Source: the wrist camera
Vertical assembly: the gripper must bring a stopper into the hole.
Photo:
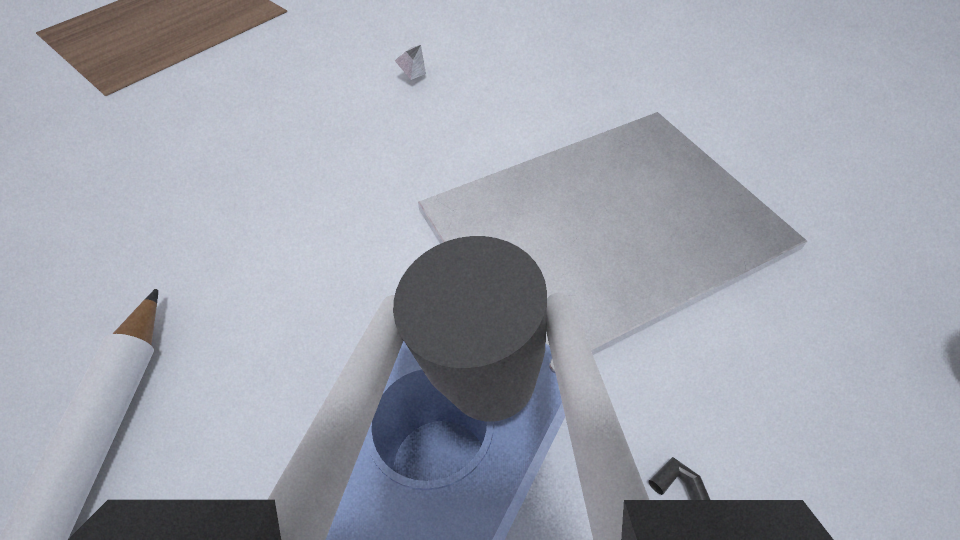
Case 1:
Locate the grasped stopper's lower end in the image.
(491, 378)

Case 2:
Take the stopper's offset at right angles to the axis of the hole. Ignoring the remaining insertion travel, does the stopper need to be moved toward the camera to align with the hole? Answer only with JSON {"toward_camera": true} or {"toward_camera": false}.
{"toward_camera": true}

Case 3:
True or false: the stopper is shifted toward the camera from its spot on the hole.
False

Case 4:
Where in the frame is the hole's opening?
(429, 420)

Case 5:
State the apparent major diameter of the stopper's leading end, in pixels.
88

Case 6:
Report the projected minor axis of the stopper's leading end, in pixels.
81

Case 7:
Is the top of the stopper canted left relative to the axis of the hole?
Yes

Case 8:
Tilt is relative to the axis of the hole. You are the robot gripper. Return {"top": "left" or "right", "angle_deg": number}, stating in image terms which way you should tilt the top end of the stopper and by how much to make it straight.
{"top": "right", "angle_deg": 7}

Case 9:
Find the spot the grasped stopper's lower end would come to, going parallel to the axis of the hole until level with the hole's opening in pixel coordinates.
(491, 390)

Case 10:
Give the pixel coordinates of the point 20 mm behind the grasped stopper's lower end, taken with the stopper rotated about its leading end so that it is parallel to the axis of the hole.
(492, 341)

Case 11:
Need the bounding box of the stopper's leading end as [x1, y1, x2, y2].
[448, 339, 535, 421]

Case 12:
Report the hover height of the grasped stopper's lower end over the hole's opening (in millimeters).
7

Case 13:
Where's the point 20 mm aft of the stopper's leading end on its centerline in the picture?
(481, 343)

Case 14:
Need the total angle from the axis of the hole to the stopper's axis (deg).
7
